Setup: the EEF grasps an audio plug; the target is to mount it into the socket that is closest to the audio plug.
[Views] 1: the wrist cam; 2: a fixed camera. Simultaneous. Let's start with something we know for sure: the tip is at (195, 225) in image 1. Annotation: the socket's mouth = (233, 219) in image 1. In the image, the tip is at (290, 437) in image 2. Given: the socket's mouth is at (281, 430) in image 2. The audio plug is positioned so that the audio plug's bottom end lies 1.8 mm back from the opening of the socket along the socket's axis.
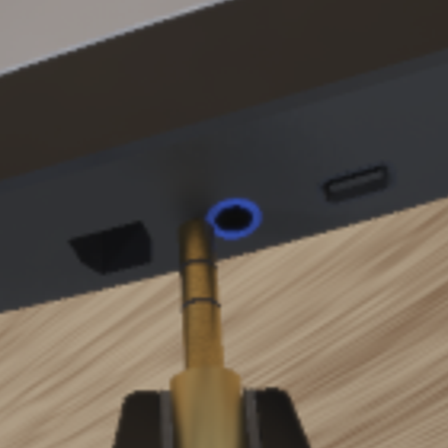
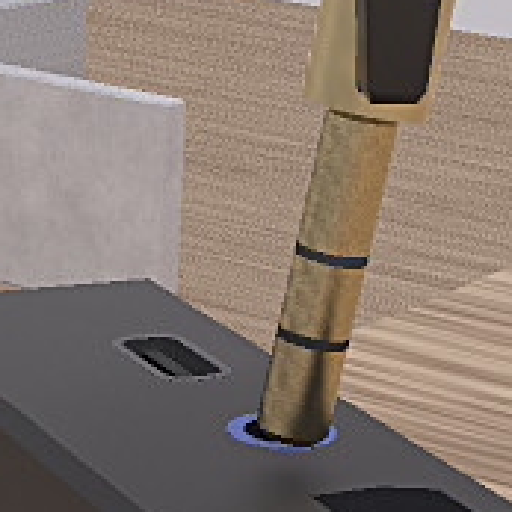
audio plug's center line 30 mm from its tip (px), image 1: (205, 381)
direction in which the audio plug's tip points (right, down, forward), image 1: [0.00, -0.74, 0.67]
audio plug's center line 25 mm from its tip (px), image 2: (351, 162)
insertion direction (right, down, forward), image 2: [-0.06, 0.96, 0.27]
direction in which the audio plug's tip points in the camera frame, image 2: [-0.21, 0.95, 0.24]
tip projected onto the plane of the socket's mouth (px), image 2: (289, 457)
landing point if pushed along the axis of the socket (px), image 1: (194, 218)
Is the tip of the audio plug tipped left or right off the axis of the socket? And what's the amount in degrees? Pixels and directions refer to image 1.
right, 0.8°
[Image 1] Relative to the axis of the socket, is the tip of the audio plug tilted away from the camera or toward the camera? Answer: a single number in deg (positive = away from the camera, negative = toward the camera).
-8.6
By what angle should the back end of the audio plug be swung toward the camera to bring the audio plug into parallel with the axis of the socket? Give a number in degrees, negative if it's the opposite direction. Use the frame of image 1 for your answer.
8.6
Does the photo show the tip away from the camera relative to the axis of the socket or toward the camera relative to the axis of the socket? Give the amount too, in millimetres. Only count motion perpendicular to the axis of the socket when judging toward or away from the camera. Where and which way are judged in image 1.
toward, 1.3 mm
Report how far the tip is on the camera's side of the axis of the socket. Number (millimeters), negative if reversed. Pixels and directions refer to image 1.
1.3
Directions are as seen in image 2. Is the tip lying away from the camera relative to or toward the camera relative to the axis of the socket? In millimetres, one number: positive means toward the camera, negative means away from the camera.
7.0
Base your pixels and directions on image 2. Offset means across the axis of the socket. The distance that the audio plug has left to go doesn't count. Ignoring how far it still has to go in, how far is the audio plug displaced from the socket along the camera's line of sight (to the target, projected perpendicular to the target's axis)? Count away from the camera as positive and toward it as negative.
-7.0 mm
